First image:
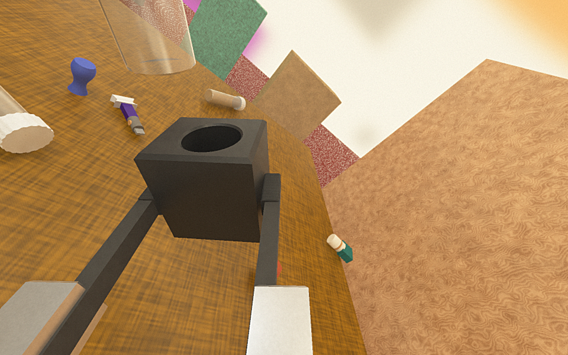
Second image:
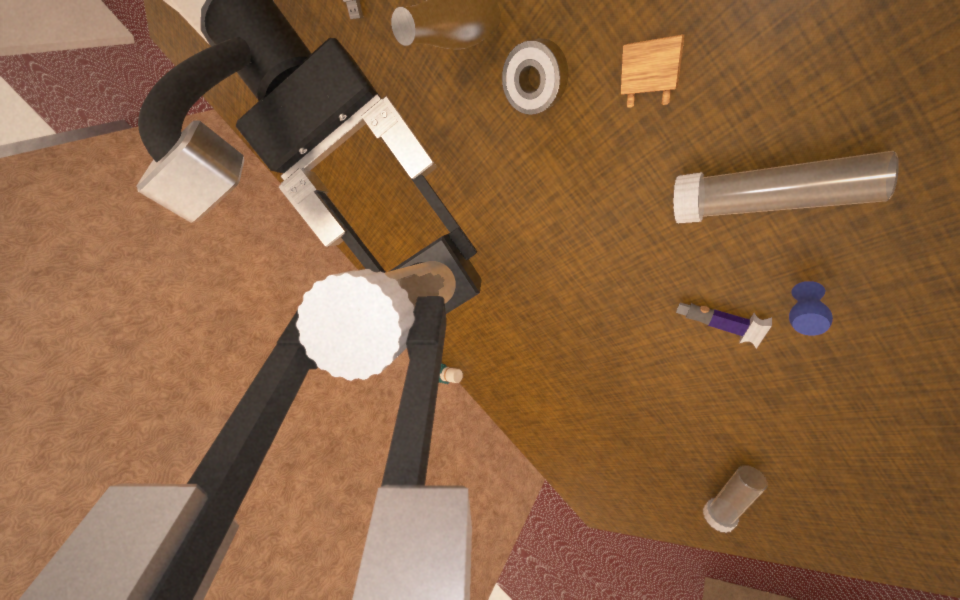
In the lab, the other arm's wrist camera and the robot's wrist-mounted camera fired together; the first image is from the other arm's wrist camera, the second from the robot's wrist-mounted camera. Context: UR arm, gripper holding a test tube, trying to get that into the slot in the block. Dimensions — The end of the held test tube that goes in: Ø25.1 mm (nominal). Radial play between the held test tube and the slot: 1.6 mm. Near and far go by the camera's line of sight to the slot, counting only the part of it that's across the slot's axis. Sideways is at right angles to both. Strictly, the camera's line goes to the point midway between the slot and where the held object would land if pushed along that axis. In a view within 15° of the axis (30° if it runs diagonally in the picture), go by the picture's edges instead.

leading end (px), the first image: (163, 66)
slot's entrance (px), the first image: (211, 136)
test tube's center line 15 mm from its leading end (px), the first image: (148, 20)
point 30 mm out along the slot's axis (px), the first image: (195, 67)
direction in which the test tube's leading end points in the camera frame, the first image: [-0.05, 0.72, 0.69]
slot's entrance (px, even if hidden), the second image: (423, 285)
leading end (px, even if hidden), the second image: (433, 283)
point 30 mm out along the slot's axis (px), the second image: (413, 295)
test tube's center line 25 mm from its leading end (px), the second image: (420, 290)
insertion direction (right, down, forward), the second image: [0.02, -0.22, 0.97]
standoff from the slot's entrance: 30.3 mm
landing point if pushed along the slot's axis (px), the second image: (440, 275)
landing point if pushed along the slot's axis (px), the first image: (185, 134)

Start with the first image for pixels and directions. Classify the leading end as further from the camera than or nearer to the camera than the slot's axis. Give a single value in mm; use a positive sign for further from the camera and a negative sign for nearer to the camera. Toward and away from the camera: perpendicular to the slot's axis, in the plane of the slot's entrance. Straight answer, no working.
6.4

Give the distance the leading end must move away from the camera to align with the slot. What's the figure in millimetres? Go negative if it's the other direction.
-6.4

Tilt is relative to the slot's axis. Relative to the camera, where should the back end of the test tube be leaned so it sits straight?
Away from the camera

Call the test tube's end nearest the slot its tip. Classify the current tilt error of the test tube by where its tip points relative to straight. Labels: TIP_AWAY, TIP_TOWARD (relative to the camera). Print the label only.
TIP_AWAY
